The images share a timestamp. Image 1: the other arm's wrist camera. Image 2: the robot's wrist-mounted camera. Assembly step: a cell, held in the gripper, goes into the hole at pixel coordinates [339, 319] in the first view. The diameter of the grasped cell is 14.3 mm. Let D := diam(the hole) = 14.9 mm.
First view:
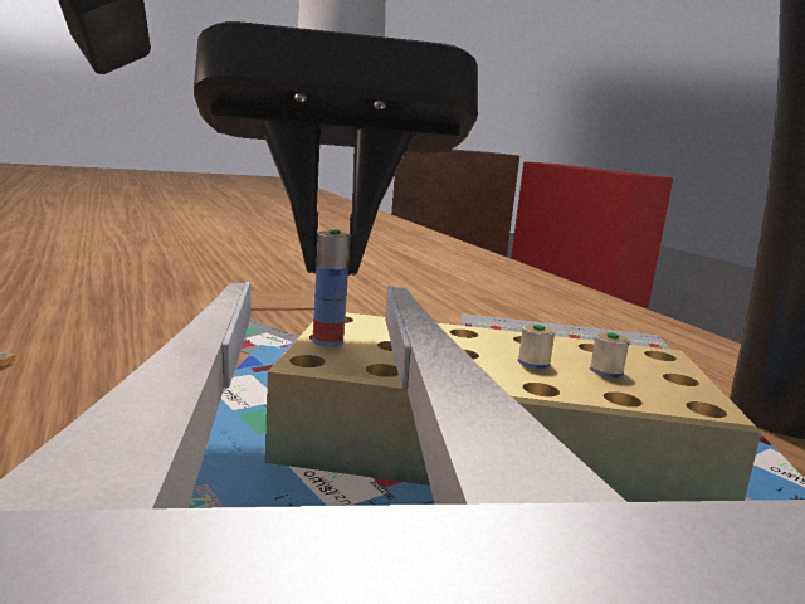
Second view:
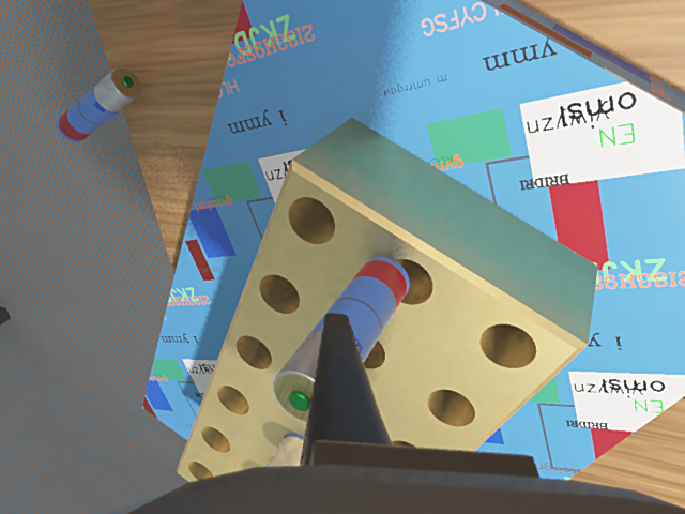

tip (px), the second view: (385, 278)
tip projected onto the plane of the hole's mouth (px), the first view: (328, 342)
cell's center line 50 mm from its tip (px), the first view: (334, 233)
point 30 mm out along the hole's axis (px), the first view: (342, 262)
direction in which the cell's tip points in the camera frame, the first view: [-0.08, 0.96, 0.26]
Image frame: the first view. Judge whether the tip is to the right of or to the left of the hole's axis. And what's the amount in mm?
left, 4.7 mm
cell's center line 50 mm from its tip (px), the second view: (301, 398)
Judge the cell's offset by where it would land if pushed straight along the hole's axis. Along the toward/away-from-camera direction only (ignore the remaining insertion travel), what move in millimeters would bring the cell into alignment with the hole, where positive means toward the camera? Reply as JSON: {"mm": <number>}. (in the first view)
{"mm": -37.5}
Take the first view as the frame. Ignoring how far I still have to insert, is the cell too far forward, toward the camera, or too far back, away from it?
It's too far forward.
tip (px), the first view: (328, 342)
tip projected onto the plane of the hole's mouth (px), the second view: (385, 277)
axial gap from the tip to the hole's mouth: 0.2 mm
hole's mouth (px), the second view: (507, 346)
